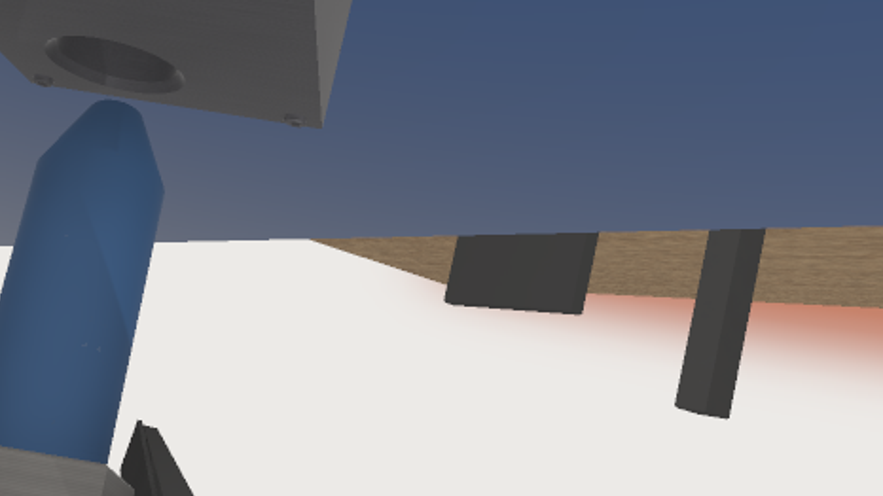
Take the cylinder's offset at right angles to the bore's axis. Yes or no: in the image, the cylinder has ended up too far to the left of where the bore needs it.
No
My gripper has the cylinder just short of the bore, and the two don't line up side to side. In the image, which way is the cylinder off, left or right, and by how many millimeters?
Right, 2.8 mm
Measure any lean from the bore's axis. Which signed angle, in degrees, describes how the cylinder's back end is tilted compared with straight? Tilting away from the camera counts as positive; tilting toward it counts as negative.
-17.3°
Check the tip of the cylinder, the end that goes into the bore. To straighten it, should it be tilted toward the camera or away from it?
Toward the camera
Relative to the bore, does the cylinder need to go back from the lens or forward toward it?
Back from the lens, 4.8 mm.
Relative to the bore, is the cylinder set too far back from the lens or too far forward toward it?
Too far forward toward the lens, 4.8 mm.
